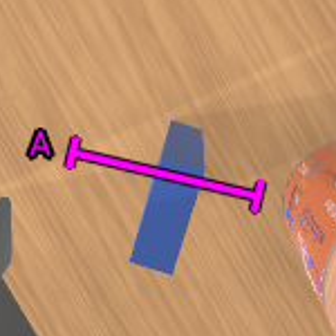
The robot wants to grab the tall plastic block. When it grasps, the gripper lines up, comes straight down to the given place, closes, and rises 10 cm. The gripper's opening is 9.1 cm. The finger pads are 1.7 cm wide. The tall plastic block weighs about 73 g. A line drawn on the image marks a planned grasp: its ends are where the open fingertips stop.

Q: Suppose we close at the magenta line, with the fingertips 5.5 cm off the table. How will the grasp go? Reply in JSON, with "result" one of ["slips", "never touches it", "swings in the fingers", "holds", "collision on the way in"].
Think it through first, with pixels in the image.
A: Open fingertips: [72, 152] and [257, 196]
Way in: clear.
The fingers overlap it by 3.9 cm from their tips.
Width at the pads: 2.0 cm
Once gripped, the pads press on it head-on.
Weight: about 73 g
Center of mass: [171, 185], 0.7 cm horizontally from the middle of where it's gripped
The pads can hold that.
Answer: {"result": "holds"}
